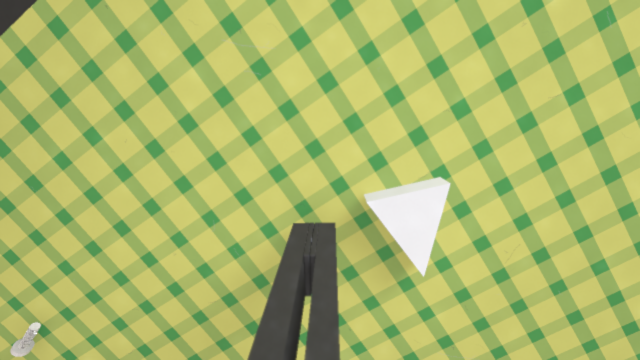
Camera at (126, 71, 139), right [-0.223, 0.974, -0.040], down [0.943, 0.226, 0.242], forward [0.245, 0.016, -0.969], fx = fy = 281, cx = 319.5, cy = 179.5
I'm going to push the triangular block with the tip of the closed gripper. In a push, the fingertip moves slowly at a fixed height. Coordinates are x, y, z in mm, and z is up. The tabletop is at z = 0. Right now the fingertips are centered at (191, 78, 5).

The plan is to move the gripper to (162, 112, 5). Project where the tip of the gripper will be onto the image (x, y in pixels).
(395, 203)

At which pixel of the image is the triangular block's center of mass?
(410, 217)

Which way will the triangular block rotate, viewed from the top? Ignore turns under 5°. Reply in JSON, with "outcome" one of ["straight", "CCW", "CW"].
{"outcome": "CW"}

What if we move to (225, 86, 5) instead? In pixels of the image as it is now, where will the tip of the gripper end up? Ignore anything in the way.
(316, 297)

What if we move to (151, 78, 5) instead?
(333, 164)

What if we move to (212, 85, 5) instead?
(320, 276)

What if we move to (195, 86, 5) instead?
(329, 249)
